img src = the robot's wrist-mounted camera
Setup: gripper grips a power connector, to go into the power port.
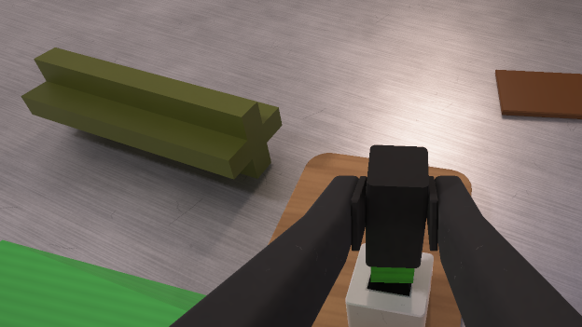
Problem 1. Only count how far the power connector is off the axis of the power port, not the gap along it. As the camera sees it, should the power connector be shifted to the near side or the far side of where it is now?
the near side

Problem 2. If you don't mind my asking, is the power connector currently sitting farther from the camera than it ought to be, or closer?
farther

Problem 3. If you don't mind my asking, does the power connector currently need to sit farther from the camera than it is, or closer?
closer

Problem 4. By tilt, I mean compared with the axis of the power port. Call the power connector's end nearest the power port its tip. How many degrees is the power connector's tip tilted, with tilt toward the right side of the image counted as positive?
-2°

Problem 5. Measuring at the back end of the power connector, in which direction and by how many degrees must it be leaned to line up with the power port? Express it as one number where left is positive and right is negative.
+2°

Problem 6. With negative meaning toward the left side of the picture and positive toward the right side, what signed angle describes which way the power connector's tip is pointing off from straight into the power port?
-2°

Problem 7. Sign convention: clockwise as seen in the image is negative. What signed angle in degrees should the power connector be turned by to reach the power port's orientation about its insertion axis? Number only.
-10

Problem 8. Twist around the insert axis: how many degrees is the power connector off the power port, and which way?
10°, counterclockwise

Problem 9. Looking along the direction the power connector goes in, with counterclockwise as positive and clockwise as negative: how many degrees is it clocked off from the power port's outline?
10°
